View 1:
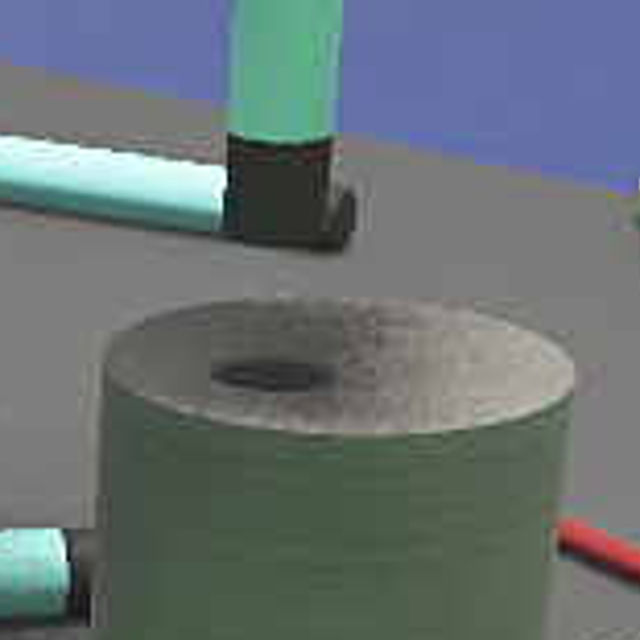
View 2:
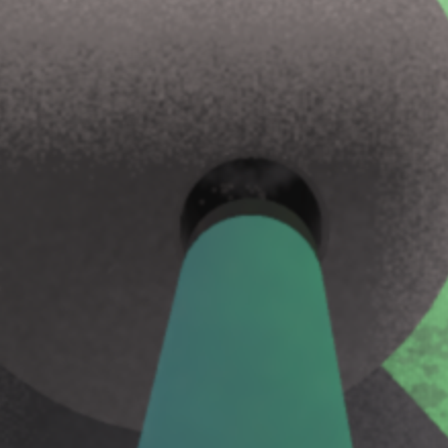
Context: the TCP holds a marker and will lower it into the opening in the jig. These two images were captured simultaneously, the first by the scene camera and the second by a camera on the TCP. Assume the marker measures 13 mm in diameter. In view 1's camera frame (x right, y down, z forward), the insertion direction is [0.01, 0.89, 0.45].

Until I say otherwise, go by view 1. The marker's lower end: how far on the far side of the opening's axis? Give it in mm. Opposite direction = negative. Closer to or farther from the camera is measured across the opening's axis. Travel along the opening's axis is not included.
0.2
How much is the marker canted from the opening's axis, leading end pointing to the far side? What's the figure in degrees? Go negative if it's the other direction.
-1
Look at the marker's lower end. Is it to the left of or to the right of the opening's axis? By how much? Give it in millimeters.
0.9 mm left
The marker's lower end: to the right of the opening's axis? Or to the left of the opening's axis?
Left
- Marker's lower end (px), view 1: (273, 237)
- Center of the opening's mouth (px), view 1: (271, 372)
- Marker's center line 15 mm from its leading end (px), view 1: (281, 117)
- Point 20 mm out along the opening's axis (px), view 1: (281, 218)
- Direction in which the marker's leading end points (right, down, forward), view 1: [0.01, 0.90, 0.44]
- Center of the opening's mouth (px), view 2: (251, 229)
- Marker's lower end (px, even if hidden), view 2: (251, 263)
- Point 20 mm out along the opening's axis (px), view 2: (252, 258)
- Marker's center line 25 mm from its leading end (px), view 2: (250, 308)
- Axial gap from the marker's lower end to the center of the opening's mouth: 17.5 mm
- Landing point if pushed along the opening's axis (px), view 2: (250, 238)
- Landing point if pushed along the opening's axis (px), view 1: (264, 371)
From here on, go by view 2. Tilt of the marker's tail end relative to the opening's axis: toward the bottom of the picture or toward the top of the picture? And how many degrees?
0°
